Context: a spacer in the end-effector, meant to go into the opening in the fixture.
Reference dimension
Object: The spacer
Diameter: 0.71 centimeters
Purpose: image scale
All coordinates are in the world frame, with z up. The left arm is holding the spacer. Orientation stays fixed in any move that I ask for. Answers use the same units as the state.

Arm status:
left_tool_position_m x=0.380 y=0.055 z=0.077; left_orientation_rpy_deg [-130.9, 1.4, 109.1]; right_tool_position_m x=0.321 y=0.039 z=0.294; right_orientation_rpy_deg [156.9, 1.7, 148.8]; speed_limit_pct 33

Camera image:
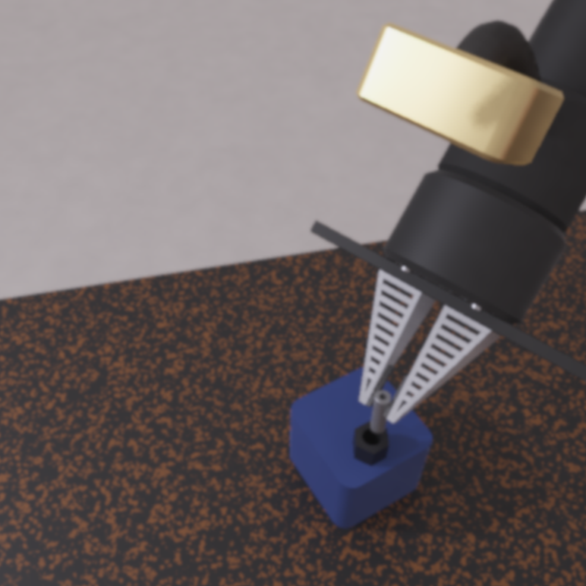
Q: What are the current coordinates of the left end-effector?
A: x=0.380 y=0.055 z=0.077

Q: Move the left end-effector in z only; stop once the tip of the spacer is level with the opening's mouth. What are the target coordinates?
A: x=0.380 y=0.055 z=0.072
